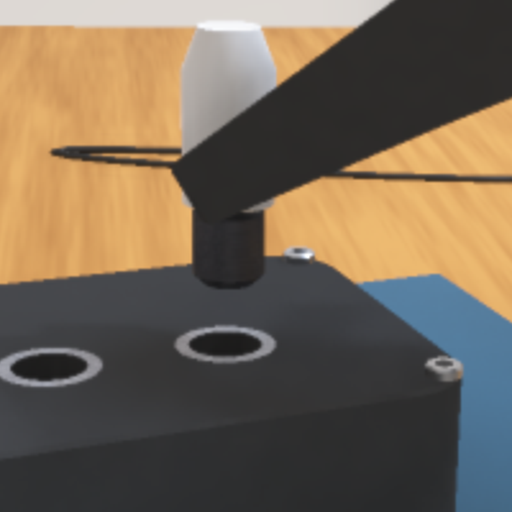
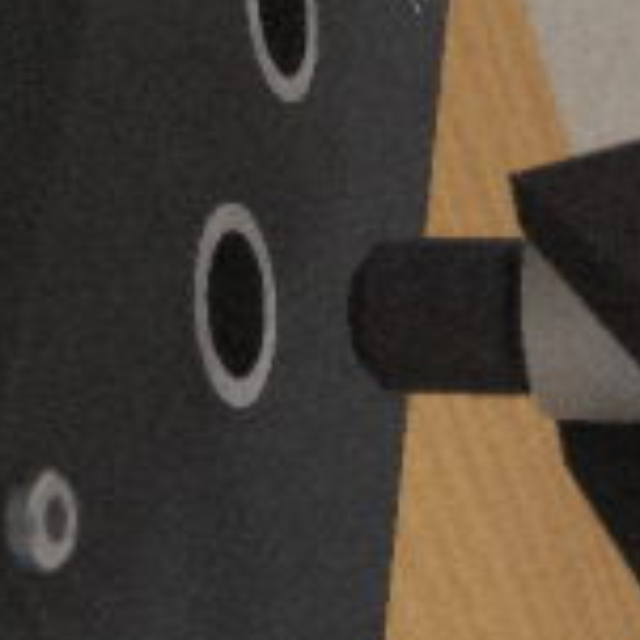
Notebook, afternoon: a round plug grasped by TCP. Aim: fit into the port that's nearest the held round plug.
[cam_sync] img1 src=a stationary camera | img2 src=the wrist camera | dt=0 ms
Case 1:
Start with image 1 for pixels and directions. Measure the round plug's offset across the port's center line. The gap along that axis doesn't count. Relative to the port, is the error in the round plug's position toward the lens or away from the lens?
Away from the lens
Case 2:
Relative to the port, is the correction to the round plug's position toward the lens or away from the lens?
Toward the lens
